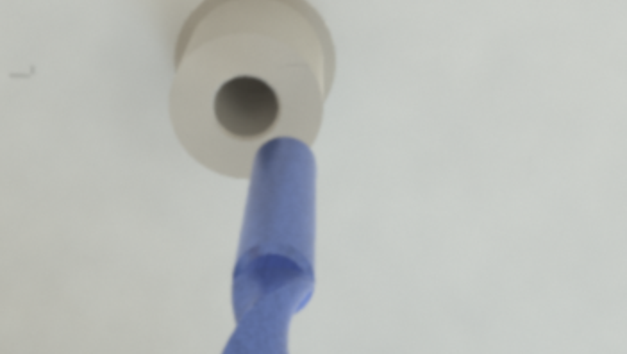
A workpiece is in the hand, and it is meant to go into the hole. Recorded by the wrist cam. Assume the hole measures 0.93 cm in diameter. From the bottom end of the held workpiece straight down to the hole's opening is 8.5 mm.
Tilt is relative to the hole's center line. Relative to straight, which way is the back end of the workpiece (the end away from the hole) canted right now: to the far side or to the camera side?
Camera side

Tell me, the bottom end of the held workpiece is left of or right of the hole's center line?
right

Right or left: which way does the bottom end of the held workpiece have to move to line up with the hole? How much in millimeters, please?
left, 6.5 mm

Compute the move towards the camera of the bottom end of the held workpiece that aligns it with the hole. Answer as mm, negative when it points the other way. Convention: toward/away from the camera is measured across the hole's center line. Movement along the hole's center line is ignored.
4.1

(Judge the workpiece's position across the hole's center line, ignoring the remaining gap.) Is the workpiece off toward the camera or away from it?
away
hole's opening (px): (245, 107)
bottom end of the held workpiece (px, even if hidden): (284, 164)
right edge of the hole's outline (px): (278, 112)
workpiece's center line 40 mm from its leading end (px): (270, 308)
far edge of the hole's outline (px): (241, 137)
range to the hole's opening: 15.0 cm
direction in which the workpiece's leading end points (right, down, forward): [0.04, -0.22, 0.97]
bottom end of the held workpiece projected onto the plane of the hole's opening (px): (286, 140)
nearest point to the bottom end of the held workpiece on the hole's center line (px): (241, 129)
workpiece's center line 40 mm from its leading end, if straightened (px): (270, 328)
